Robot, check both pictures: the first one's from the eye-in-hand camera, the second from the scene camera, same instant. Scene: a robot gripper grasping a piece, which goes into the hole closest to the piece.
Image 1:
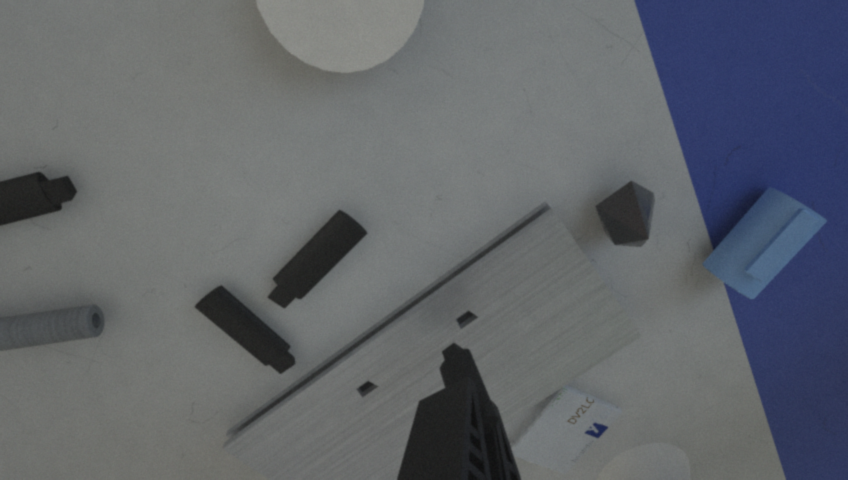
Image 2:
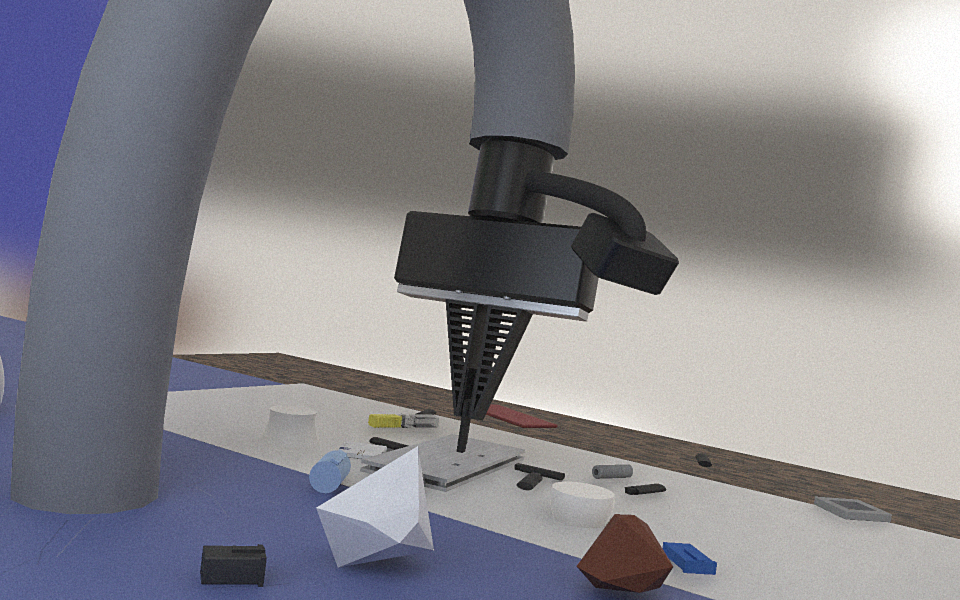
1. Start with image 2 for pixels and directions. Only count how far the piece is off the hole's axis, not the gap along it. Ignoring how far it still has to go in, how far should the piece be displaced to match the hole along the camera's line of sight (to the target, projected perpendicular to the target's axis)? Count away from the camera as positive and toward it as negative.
-8 mm
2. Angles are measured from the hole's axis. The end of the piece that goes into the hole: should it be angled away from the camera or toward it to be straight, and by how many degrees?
Toward the camera, 5°
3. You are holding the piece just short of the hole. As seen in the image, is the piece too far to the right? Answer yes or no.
Yes
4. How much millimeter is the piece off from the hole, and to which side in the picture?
2 mm to the right
